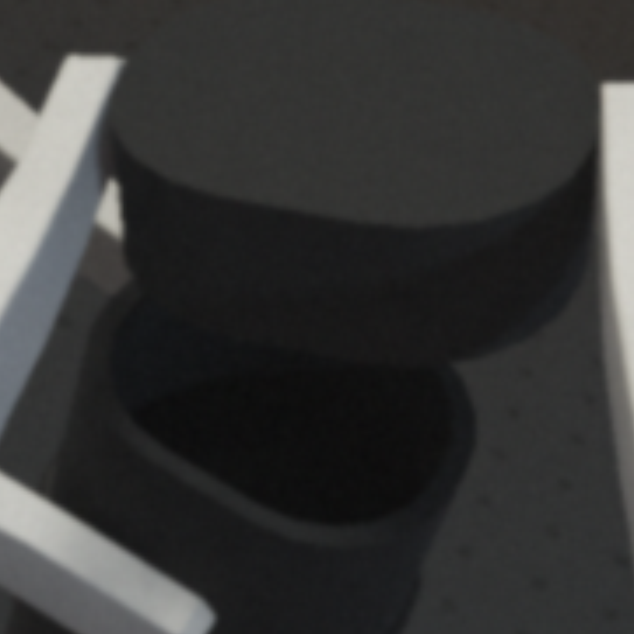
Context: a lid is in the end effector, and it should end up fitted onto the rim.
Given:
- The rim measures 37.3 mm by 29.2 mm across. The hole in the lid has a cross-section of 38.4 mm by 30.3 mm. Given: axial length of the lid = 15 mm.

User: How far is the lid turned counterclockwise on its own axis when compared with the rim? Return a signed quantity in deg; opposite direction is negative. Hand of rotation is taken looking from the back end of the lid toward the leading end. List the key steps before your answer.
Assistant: Across its leading end, its midline runs from [144, 190] to [585, 273]
Matched to the rim, that would run from [163, 169] to [573, 297]
So it's rolled about 10° counterclockwise
=> 10

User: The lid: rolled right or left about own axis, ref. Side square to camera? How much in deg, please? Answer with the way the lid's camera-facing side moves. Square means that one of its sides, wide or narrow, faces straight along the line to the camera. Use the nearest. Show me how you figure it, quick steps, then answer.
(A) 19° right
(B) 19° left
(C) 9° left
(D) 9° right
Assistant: Across its leading end, its midline runs from [144, 190] to [585, 273]
Square to the camera, that would run from [124, 235] to [589, 226]
So it's rolled about 19° left
=> B

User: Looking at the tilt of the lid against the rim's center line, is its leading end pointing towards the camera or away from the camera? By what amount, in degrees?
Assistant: 4° towards

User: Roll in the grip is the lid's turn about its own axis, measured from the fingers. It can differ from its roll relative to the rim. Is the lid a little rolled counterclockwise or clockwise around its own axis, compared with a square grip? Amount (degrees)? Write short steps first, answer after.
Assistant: Across its leading end, its midline runs from [144, 190] to [585, 273]
Square in the fingers, that would run from [128, 220] to [590, 241]
So it's rolled about 13° clockwise
=> 13° clockwise

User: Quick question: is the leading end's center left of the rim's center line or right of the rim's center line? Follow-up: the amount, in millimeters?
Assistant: 1.6 mm right

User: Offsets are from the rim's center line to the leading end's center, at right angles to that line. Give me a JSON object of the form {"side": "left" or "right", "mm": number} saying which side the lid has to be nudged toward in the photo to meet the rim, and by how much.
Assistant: {"side": "left", "mm": 1.6}

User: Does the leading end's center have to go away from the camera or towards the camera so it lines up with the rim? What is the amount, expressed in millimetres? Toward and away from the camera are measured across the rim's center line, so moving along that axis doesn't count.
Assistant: 6.3 mm towards

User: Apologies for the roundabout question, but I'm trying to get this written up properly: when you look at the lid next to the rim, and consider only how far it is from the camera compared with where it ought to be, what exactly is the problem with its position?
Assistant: It's too far from the camera

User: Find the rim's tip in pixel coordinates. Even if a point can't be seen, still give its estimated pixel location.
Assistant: [285, 386]

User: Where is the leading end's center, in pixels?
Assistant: [360, 231]

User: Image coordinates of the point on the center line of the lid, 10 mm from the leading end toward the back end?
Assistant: [359, 141]

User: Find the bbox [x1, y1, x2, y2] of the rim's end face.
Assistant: [85, 248, 475, 546]

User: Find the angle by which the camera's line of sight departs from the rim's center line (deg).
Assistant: 41

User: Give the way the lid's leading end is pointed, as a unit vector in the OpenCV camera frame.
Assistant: [-0.07, 0.84, 0.54]

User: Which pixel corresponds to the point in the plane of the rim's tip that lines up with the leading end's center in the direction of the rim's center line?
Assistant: [319, 344]

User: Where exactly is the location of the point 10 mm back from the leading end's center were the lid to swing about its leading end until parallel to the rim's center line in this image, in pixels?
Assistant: [388, 153]
